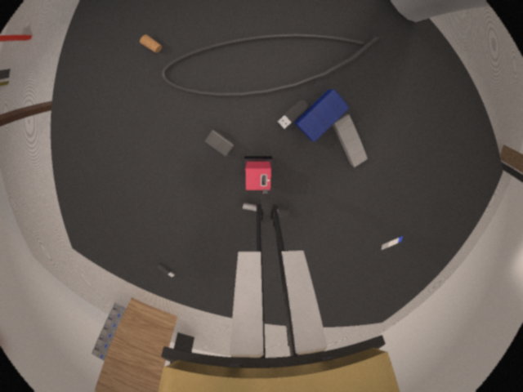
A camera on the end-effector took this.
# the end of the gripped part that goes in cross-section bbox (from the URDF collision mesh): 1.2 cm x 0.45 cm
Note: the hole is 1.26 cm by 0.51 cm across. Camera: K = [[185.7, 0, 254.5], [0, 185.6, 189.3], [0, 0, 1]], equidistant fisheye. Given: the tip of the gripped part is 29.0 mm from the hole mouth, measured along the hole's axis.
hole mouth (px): (263, 180)
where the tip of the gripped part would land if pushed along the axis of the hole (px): (264, 182)
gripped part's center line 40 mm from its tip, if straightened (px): (266, 216)
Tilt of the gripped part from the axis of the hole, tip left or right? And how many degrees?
0°
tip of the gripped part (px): (265, 194)
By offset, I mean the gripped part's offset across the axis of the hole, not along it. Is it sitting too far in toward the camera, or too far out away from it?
Too far out away from it
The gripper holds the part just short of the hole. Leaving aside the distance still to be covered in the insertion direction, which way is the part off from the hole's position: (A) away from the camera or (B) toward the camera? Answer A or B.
A
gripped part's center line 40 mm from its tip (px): (266, 216)
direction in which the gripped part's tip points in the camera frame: [0.01, -0.44, 0.90]
